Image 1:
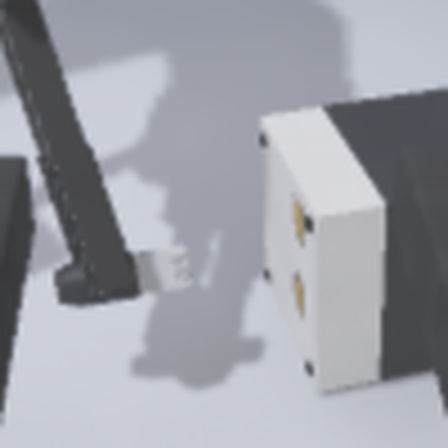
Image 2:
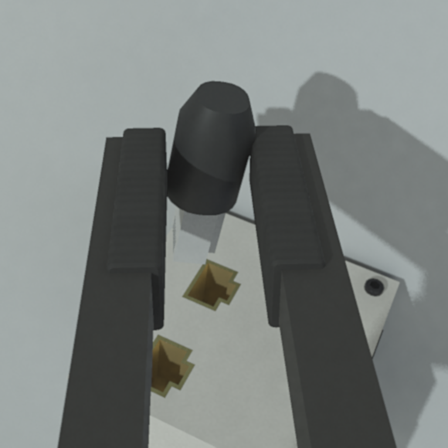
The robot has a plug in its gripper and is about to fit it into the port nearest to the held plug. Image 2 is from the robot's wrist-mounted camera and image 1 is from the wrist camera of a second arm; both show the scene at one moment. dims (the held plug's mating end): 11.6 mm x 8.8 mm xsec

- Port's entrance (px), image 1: (299, 221)
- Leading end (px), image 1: (187, 265)
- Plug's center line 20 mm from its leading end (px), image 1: (119, 276)
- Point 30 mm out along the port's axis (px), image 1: (198, 238)
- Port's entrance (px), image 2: (161, 365)
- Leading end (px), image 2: (188, 242)
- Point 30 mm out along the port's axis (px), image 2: (167, 282)
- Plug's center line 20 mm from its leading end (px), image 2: (205, 172)
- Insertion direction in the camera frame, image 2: [-0.08, 0.75, 0.66]
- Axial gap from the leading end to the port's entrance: 33.8 mm
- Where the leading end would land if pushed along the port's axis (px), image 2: (178, 337)
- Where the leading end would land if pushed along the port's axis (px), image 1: (299, 245)
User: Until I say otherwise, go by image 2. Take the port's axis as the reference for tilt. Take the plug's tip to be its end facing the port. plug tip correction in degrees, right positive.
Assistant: 5
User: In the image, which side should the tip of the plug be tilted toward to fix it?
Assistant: Right
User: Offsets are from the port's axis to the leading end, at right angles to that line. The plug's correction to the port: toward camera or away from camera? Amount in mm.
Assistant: Toward camera, 7.9 mm.
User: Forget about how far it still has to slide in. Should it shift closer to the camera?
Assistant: Yes
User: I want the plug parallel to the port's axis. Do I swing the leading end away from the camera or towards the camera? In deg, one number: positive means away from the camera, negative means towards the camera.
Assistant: 1
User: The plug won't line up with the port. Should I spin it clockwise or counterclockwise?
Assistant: Spin it 27° clockwise.
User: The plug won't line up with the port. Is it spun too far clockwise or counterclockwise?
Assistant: It's spun 27° too far counterclockwise.
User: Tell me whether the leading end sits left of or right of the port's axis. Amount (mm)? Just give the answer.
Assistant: 3.5 mm right
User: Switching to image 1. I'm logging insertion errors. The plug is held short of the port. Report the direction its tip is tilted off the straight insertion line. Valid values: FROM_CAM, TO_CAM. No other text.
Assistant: TO_CAM
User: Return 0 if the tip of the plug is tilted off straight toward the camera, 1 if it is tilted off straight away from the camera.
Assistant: 0
